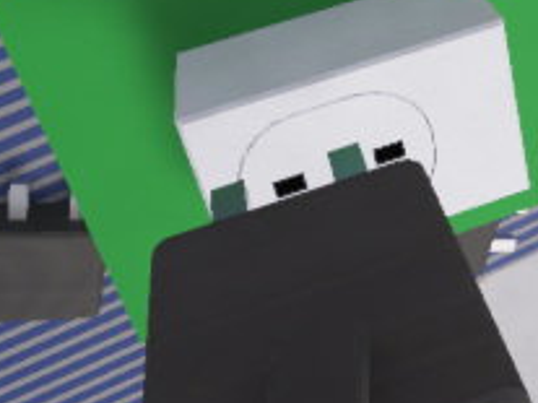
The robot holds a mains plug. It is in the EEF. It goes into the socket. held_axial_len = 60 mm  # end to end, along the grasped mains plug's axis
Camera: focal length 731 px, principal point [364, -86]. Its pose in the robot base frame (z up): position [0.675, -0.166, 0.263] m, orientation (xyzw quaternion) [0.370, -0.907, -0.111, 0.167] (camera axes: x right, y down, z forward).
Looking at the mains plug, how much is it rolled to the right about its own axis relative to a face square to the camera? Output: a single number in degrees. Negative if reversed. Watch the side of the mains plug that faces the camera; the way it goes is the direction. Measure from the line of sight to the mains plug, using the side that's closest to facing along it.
-5
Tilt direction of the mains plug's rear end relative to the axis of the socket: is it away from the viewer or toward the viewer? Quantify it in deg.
0°
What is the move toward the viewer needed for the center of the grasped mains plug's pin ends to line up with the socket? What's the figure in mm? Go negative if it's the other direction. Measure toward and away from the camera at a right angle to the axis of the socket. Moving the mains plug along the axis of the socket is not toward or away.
-14
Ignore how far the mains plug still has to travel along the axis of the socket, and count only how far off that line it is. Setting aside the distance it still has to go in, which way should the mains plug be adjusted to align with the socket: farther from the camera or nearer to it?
Farther
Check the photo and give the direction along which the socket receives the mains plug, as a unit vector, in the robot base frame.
[0.00, 0.00, -1.00]
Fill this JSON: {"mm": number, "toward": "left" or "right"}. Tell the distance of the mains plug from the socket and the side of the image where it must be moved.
{"mm": 10, "toward": "right"}
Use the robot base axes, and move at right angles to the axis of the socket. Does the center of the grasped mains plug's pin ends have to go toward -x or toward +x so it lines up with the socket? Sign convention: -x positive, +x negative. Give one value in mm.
17
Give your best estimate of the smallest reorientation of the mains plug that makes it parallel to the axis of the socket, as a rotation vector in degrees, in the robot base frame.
[0, 0, 0]
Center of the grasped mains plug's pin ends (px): [287, 172]
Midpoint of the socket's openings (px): [340, 169]
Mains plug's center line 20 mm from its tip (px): [303, 252]
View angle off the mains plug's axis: 39°
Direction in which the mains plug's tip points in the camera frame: [-0.22, -0.32, 0.92]
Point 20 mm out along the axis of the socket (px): [360, 238]
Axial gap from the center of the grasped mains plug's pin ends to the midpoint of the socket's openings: 13 mm
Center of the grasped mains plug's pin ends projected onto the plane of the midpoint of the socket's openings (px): [279, 129]
